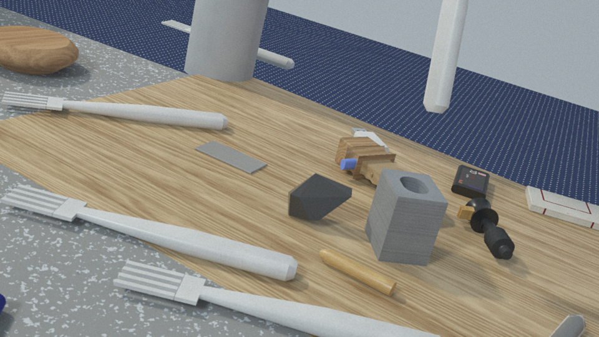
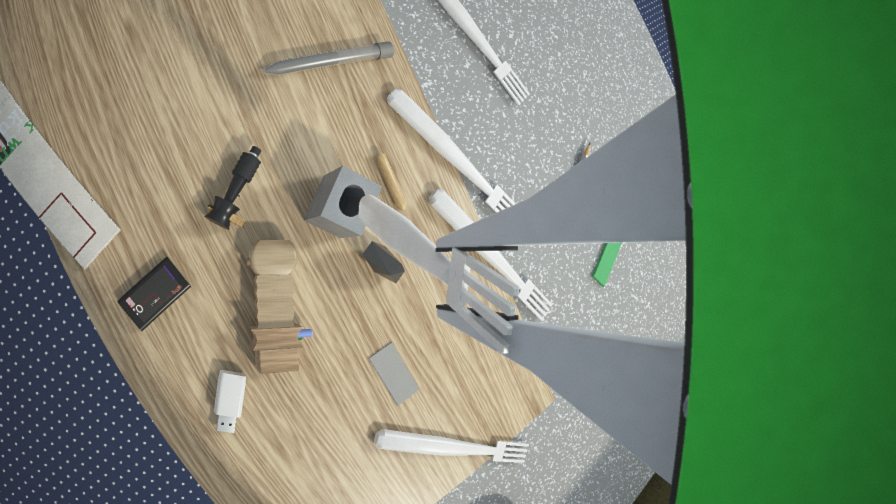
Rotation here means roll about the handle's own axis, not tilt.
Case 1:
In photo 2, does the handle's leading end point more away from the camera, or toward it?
away
